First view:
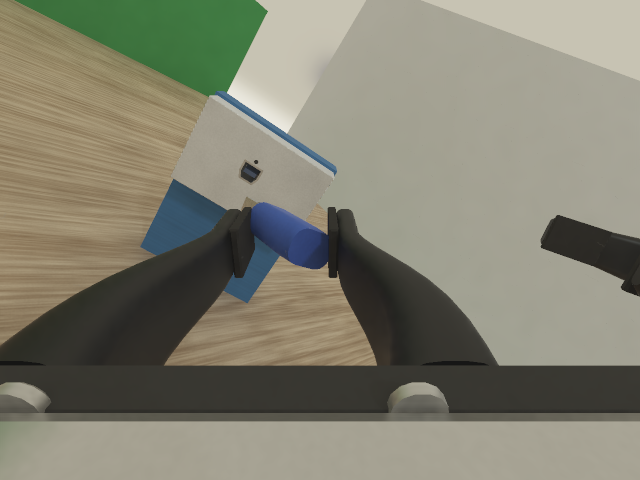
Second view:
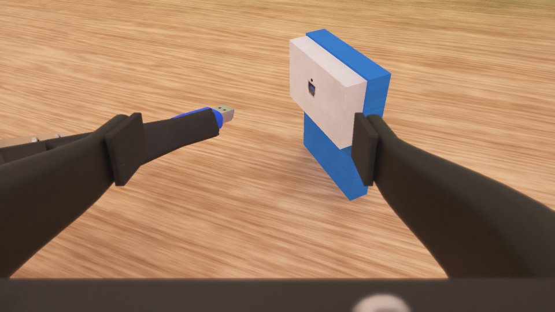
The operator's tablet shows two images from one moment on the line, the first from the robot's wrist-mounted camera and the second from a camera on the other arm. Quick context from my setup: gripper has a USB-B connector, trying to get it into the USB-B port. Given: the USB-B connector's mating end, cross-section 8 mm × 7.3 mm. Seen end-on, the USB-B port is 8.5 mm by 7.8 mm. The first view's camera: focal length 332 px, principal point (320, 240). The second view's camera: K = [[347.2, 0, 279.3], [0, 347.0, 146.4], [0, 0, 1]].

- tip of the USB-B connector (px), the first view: (252, 210)
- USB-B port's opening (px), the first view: (249, 173)
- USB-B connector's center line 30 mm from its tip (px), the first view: (299, 241)
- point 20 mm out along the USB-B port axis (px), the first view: (240, 183)
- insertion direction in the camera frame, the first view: [0.00, -0.40, 0.92]
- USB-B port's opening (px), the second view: (311, 89)
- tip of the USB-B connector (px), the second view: (228, 112)
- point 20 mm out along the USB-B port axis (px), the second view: (283, 97)
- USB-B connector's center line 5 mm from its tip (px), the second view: (222, 114)
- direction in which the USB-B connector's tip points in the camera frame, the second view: [0.55, -0.30, 0.78]
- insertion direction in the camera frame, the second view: [0.90, -0.30, 0.31]
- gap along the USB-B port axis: 59.2 mm
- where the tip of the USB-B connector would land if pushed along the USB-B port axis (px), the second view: (320, 86)
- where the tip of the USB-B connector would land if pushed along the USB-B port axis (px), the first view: (274, 172)

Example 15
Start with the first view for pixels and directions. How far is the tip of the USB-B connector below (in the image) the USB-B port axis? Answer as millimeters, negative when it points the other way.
-0.5

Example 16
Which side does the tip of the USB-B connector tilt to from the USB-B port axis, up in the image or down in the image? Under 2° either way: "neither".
neither

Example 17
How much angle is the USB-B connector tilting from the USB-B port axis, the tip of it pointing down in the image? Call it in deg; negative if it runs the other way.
0

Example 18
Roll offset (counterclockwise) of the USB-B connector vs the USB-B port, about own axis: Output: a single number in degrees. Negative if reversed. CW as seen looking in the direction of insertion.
+4

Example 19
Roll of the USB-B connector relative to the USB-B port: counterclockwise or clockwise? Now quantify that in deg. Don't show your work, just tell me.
counterclockwise, 4°

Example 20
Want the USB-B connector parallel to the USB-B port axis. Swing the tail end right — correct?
no

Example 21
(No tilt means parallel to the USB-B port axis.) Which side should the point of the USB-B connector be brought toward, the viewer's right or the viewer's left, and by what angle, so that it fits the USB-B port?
The viewer's right, 34°

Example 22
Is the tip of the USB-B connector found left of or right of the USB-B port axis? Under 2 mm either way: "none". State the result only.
right
